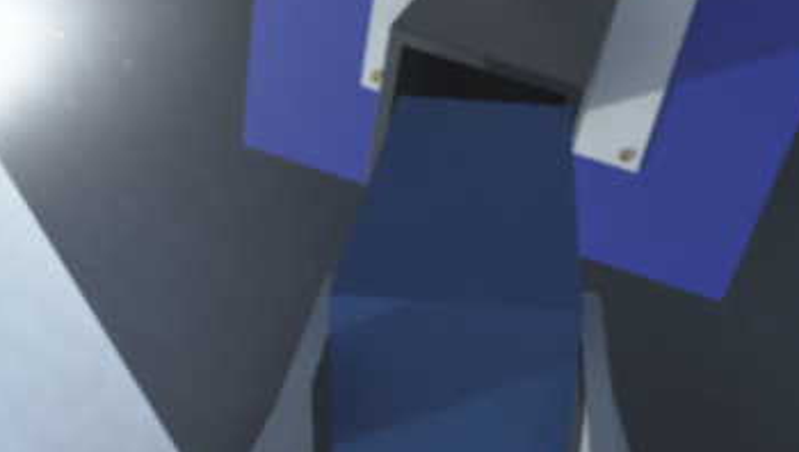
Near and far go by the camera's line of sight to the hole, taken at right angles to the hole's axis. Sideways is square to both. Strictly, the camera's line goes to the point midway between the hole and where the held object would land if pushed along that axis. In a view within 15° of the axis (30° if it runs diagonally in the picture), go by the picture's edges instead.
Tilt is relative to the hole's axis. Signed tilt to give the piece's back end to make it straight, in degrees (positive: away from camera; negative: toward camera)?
+9.4°
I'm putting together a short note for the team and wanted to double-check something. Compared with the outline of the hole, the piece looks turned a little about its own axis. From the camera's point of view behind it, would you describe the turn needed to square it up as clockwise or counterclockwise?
Clockwise
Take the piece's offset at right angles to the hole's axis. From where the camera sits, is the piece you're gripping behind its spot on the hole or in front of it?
Behind
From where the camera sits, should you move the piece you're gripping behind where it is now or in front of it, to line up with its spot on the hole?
In front
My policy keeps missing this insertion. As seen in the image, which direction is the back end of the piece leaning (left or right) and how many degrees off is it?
Right, 8.8 degrees
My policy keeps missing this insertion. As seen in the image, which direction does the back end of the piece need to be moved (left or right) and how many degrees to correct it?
Left, 8.8 degrees
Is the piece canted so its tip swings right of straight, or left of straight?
Left
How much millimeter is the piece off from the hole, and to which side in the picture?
7.2 mm to the right
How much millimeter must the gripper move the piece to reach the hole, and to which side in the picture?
7.2 mm to the left
